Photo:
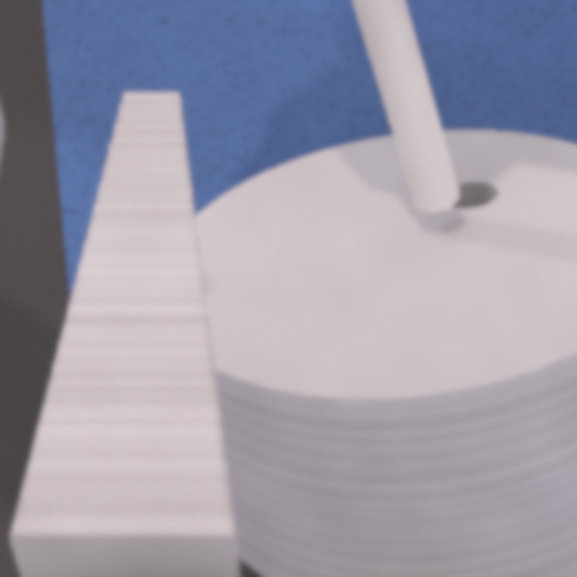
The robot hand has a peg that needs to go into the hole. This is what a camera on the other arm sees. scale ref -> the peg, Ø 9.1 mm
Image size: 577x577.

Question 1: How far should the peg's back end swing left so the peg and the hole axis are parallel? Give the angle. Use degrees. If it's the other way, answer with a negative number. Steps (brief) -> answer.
Leading end at (438,201)
30 mm back along its center line: (400,73)
If it were straight, that would be at (420,61)
The difference has a component of 20.9 px left
At about 5.36 px/mm, that's 20.9 / 5.36 = 3.9 mm
Its back end leans asin(3.9 / 30) = 7° that way, so its leading end points right
Final answer: -7
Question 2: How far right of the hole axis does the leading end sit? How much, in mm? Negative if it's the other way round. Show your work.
Leading end at (438,201), hole at (470,194)
Gap along the axis ≈ 6.0 mm
Pushed straight in, it lands at (441,227)
Its miss has a component of 32.7 px left
Scale that way ≈ 4.92 px/mm
Offset = 32.7 / 4.92 = 6.6 mm
Final answer: -6.6
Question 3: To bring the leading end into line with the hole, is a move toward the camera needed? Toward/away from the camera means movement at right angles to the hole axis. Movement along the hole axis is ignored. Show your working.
Leading end at (438,201), hole at (470,194)
Gap along the axis ≈ 6.0 mm
Pushed straight in, it lands at (441,227)
Its miss has a component of 29.2 px toward the camera
Scale that way ≈ 2.33 px/mm
Offset = 29.2 / 2.33 = 12.5 mm
Final answer: no
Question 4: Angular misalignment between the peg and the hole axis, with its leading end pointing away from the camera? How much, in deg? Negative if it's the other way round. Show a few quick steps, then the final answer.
If it were straight, the peg would be seen about 62° from end-on
It's seen about 56° from end-on
Its back end leans 62 - 56 = 6° toward the camera, so its leading end points away from the camera
Final answer: +6
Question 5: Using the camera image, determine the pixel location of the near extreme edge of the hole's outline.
(472,207)
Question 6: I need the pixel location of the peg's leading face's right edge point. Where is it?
(456,197)
